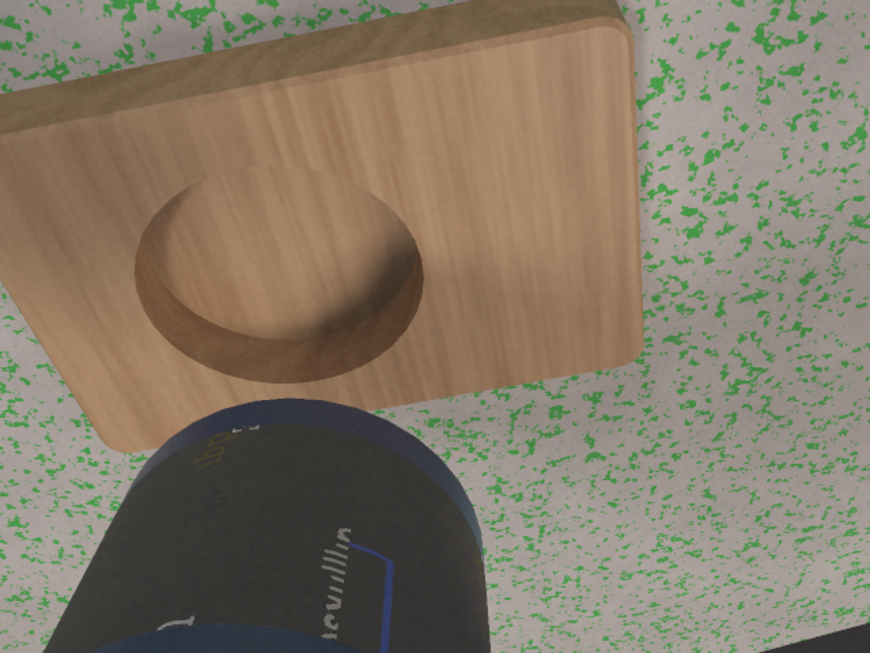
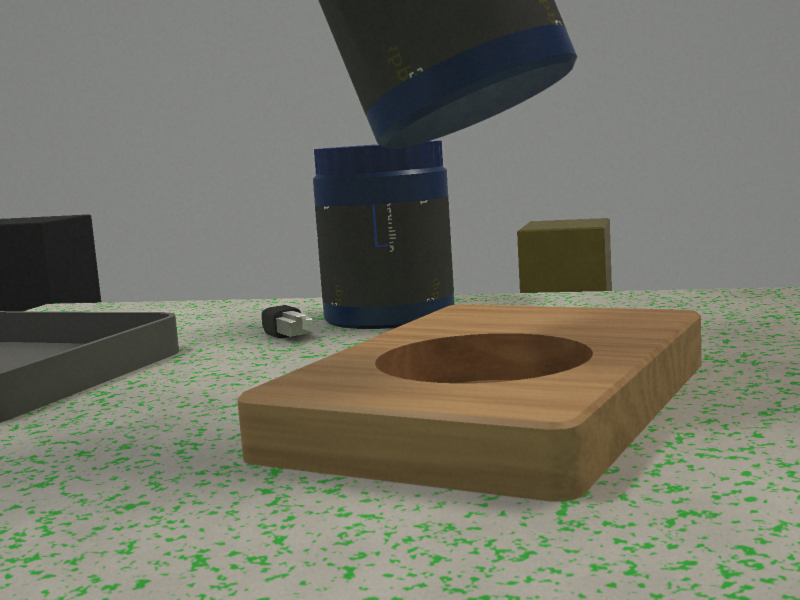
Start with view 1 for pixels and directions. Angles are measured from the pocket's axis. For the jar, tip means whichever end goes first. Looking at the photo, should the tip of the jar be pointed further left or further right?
It should be pointed further left.

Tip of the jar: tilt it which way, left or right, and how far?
7° to the left

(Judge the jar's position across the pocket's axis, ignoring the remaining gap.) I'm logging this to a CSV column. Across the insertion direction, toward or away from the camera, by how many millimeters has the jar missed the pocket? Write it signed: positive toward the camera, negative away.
1.5

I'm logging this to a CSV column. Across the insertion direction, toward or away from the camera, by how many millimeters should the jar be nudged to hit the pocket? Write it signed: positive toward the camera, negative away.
-1.5

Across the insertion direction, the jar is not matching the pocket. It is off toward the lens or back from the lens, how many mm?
Toward the lens, 1.5 mm.

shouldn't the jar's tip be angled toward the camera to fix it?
yes

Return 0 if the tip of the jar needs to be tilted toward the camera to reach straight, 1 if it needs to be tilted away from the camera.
0

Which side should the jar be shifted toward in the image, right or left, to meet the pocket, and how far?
Left, 6.0 mm
